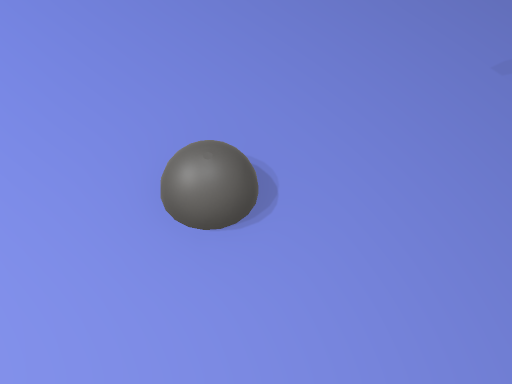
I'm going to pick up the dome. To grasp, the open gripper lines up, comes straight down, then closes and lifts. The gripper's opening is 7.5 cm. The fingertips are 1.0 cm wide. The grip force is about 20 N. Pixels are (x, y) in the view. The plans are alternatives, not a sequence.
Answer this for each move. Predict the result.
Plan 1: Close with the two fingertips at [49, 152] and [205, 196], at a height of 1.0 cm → A finger hits the dome on the way in.
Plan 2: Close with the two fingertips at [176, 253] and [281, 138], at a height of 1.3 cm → It slips out of the fingers as they lift.
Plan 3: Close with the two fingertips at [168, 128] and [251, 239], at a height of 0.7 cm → It's held firmly, and lifts cleanly.
